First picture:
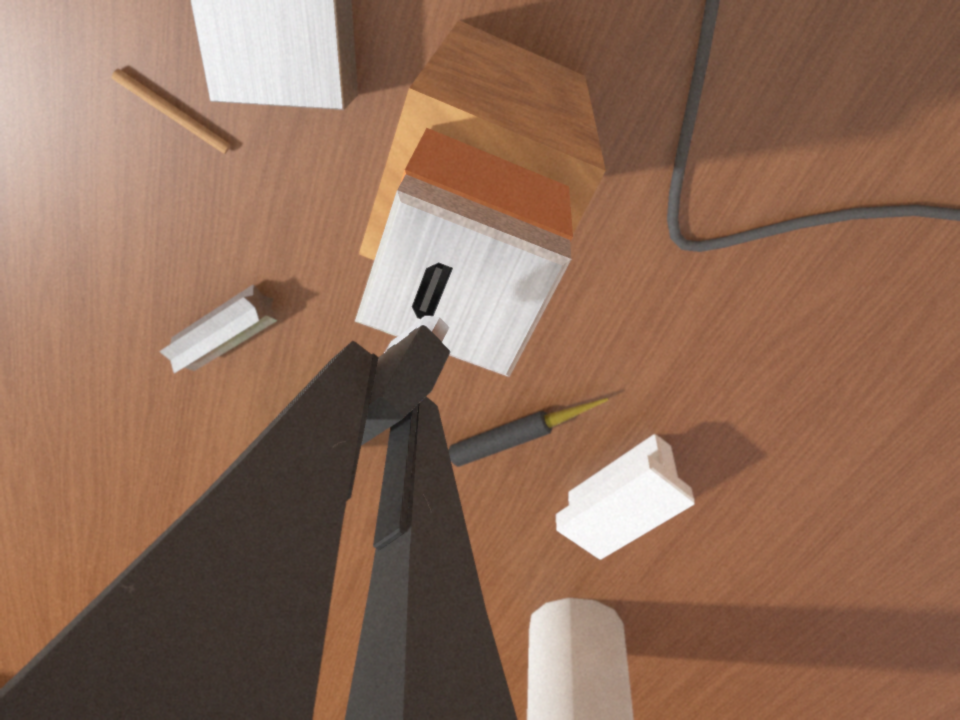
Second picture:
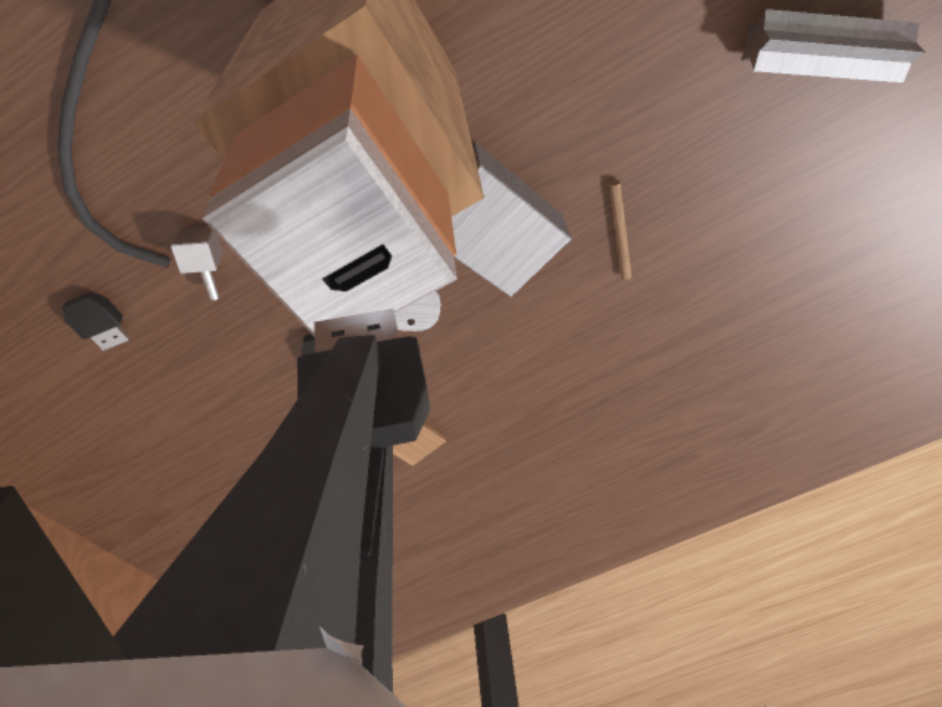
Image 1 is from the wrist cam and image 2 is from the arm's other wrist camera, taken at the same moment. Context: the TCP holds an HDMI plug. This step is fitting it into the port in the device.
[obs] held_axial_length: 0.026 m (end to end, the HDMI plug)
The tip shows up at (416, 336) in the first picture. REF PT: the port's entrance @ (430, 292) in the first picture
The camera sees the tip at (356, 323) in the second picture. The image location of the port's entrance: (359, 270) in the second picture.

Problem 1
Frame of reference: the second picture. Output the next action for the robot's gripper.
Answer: Swing the HDMI plug's back end 7 degrees left and 5 degrees to the near side, pivoting on its tip. Roll it 26 degrees counterclockwise, as seen from its back end. Then slide it straight in.
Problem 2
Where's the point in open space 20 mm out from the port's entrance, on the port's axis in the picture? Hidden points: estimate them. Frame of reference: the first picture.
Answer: (414, 345)
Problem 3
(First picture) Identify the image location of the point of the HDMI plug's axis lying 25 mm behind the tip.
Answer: (368, 420)
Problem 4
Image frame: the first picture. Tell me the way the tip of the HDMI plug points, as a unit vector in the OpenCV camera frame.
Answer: [0.22, -0.55, 0.81]
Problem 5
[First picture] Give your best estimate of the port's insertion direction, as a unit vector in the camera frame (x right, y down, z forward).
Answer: [0.08, -0.57, 0.82]
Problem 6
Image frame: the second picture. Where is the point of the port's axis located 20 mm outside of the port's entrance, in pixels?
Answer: (355, 332)
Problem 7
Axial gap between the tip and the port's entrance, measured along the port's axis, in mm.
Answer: 17 mm
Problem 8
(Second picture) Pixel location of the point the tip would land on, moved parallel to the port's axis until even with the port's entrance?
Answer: (359, 271)
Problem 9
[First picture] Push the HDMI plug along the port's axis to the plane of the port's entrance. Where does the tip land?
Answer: (429, 291)
